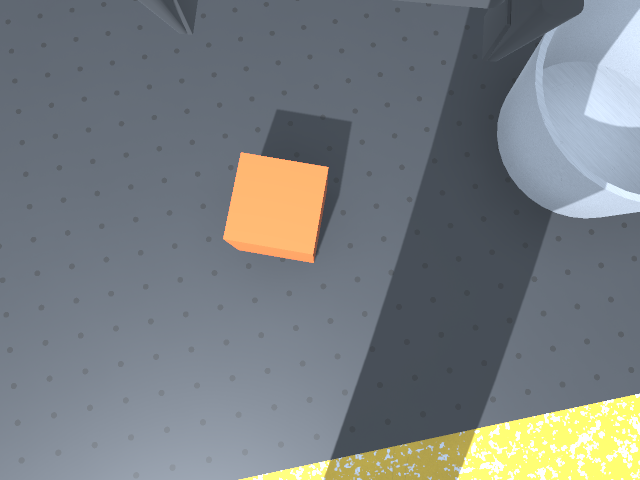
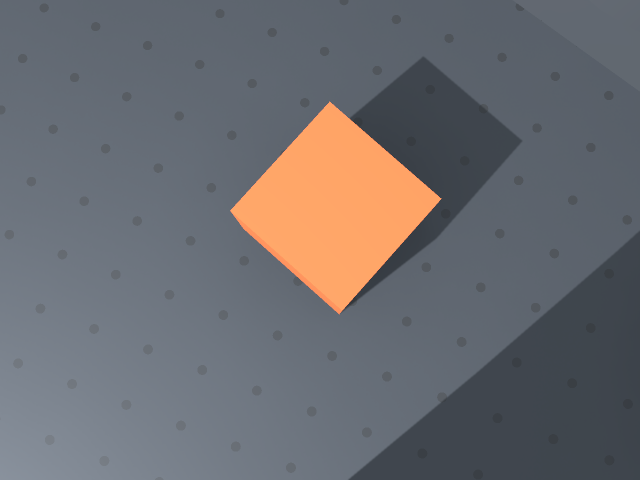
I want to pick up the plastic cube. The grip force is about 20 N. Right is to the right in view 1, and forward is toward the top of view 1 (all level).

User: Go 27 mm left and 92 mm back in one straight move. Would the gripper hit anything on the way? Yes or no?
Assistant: No
